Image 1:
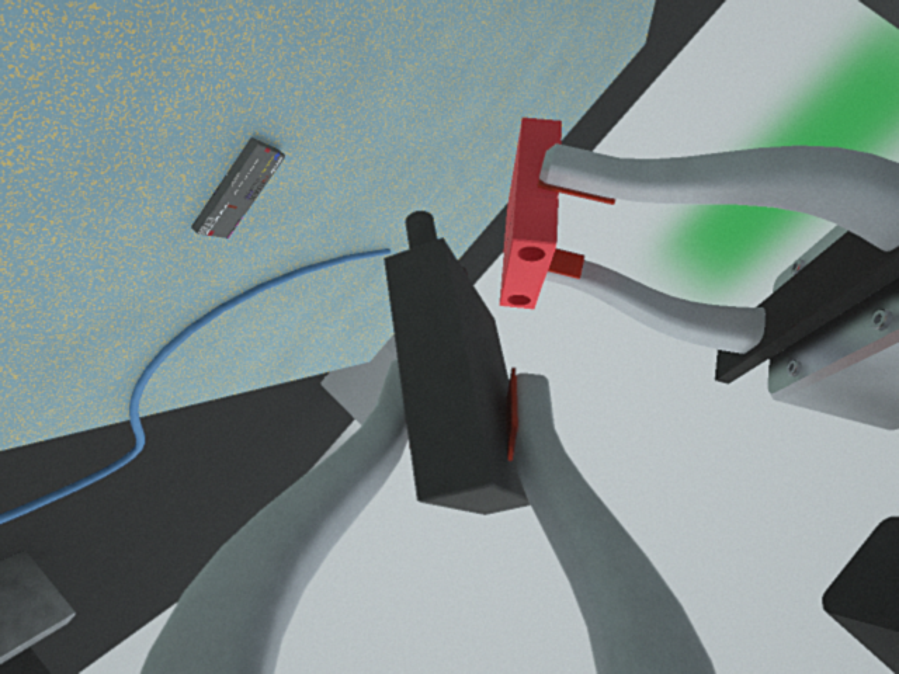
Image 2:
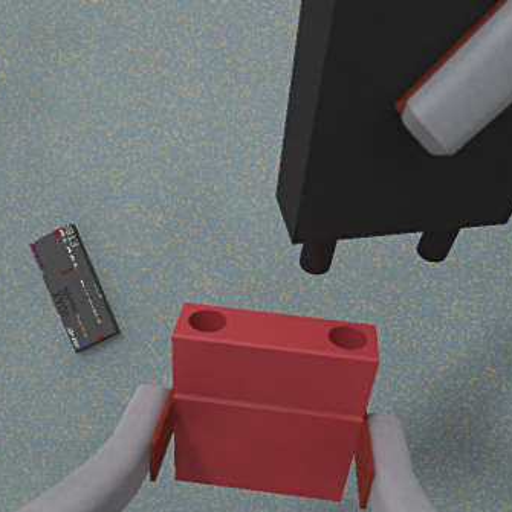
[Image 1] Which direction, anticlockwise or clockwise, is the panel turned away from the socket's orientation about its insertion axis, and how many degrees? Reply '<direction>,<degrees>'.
anticlockwise,19
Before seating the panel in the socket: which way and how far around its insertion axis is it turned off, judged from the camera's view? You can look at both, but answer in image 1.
counterclockwise 19°
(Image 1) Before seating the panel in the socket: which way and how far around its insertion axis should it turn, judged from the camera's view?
clockwise 19°
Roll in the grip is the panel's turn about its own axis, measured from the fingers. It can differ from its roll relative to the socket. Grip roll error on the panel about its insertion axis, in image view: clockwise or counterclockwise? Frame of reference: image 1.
counterclockwise
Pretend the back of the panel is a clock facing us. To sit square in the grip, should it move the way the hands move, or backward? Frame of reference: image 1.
It should move the way the hands move, 19°.
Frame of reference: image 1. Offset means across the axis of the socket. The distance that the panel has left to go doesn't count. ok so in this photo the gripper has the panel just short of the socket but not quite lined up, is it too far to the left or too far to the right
too far to the left
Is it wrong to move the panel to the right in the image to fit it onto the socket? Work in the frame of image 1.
No
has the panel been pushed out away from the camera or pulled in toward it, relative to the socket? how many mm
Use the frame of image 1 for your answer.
pulled in toward the camera, 18.6 mm
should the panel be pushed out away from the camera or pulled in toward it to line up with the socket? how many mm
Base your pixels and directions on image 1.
pushed out away from the camera, 18.6 mm
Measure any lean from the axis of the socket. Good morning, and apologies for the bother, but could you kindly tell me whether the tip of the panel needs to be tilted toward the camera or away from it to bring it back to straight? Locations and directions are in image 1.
Toward
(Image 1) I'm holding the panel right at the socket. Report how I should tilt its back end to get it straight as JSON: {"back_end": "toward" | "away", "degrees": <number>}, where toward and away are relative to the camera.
{"back_end": "away", "degrees": 2}
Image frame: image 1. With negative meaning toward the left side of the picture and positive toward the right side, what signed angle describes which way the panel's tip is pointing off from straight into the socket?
-16°
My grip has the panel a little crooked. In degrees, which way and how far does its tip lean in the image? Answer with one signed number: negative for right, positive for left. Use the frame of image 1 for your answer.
16°
